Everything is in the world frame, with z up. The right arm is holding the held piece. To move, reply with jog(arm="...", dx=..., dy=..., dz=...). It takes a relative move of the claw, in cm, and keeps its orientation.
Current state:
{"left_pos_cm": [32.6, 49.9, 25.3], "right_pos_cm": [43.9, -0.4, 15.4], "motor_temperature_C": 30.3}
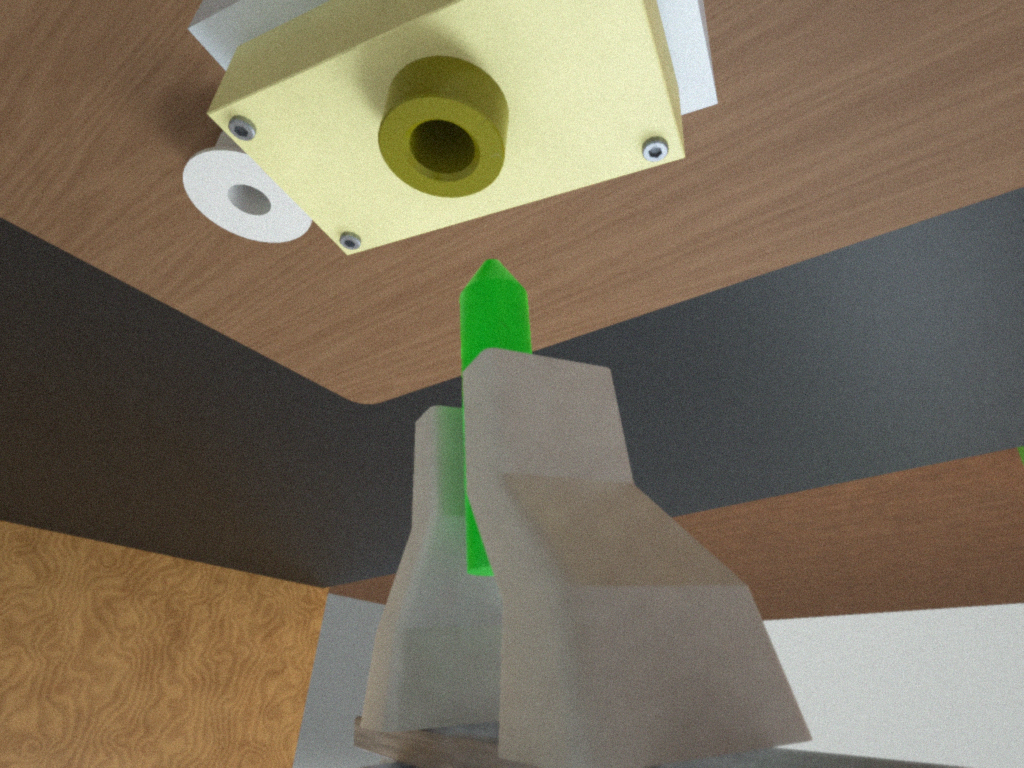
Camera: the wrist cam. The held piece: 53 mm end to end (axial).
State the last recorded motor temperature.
30.3 C

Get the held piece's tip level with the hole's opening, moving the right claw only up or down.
jog(arm="right", dx=0.0, dy=0.0, dz=-2.9)

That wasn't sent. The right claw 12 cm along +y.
jog(arm="right", dx=0.0, dy=12.0, dz=0.0)
